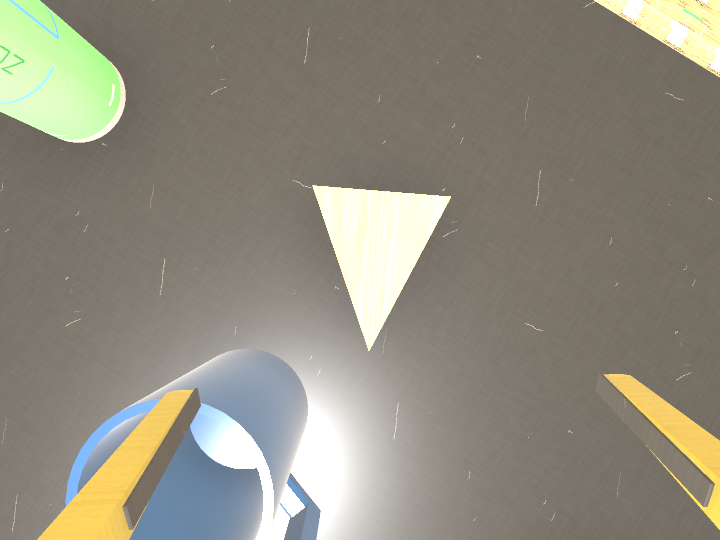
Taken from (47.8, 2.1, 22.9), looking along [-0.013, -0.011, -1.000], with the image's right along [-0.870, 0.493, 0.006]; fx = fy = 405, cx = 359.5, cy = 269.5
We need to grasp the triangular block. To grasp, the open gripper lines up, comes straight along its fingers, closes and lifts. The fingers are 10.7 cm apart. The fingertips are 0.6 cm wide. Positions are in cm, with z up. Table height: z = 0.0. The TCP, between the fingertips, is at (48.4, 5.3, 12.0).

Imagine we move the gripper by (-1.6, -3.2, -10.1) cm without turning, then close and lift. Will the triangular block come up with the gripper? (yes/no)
yes

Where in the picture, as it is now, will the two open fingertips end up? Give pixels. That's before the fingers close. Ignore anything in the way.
(272, 269) and (478, 262)
